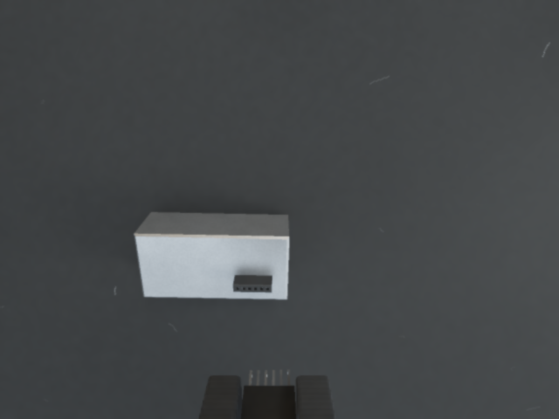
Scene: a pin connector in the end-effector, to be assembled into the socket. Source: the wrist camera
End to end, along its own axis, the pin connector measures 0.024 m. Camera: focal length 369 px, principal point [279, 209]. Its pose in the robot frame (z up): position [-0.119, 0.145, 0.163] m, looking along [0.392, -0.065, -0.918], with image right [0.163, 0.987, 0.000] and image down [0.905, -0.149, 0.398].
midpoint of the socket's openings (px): [252, 289]
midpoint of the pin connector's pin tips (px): [269, 370]
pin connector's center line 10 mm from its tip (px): [269, 398]
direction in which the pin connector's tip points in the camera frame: [0.00, -0.49, 0.87]
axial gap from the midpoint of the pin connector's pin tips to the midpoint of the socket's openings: 38 mm
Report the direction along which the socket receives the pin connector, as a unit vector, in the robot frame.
[0.00, 0.00, -1.00]
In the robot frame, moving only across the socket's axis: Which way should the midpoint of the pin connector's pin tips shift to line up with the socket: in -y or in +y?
-y
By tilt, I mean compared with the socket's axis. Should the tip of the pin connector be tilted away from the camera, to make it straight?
Yes
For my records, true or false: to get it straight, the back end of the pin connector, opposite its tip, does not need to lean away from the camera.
True
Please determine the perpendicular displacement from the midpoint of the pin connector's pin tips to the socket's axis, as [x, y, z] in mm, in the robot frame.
[-7.1, -7.2, 0.0]
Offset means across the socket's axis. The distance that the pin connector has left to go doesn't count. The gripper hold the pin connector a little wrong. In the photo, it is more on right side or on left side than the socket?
Right side
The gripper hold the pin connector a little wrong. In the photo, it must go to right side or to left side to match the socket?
Left side
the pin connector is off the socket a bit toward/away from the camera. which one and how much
away, 5 mm
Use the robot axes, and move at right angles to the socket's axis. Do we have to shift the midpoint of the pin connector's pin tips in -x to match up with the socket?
yes
